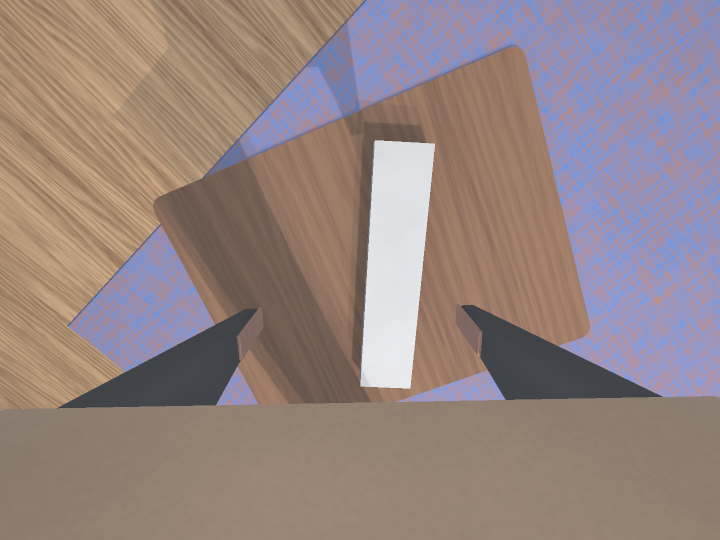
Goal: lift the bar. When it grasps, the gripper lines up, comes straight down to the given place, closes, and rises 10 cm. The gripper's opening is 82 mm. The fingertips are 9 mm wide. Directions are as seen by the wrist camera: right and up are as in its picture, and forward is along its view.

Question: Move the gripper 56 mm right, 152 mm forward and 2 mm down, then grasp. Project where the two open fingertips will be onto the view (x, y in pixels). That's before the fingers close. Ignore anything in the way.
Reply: (377, 295) and (471, 293)

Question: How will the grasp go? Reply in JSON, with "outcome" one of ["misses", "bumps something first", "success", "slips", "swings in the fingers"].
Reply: {"outcome": "bumps something first"}

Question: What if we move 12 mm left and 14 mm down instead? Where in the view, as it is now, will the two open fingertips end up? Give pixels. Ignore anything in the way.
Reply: (234, 351) and (427, 347)

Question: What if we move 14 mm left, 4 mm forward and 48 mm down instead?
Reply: (233, 427) and (421, 423)

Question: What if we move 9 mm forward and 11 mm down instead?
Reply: (268, 338) and (449, 335)

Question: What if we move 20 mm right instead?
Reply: (310, 317) and (503, 313)
